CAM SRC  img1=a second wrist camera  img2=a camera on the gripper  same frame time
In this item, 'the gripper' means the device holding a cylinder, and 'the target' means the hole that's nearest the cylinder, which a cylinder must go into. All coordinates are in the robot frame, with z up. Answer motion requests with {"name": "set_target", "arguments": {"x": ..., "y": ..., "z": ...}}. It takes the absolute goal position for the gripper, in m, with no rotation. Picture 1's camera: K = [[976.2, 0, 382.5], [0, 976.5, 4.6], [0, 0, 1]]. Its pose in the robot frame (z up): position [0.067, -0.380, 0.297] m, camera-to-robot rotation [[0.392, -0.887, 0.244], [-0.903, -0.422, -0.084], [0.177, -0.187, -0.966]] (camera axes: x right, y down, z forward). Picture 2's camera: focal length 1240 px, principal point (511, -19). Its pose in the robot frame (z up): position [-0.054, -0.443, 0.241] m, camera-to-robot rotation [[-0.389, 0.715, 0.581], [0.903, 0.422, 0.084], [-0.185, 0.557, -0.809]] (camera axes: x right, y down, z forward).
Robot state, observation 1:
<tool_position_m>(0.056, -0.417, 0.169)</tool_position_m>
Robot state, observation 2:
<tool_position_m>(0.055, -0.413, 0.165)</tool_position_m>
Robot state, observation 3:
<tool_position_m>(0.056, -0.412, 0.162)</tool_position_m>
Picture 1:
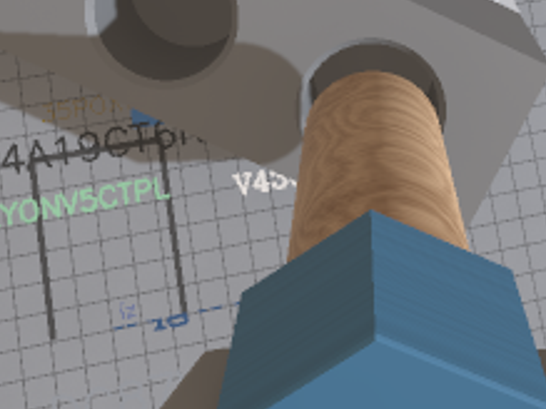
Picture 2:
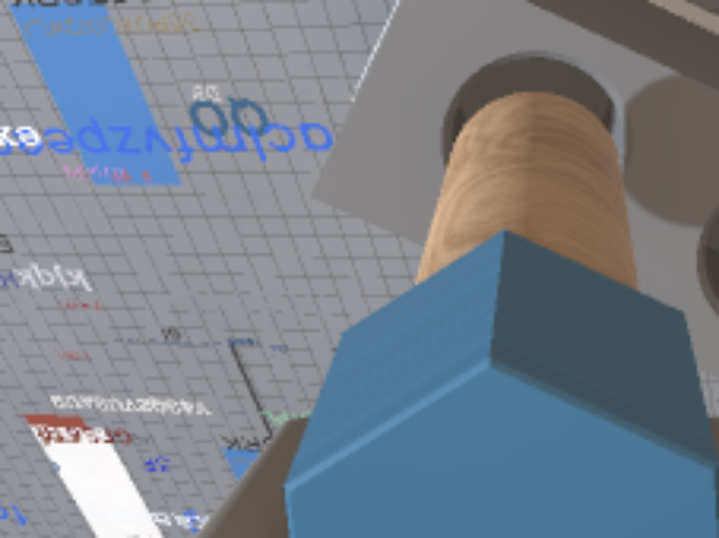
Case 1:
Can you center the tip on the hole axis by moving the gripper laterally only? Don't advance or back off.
{"name": "set_target", "arguments": {"x": 0.056, "y": -0.411, "z": 0.162}}
